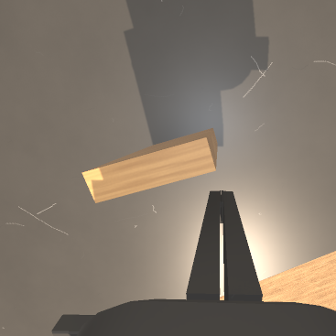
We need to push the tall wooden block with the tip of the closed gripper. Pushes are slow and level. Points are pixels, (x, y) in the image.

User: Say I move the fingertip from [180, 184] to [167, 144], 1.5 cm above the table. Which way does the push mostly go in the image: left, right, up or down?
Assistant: up

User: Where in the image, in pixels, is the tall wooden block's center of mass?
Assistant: [173, 153]

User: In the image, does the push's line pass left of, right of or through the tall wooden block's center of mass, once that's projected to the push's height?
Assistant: Left of it

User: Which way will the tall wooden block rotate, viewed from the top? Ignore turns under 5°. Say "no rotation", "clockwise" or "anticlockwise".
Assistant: clockwise
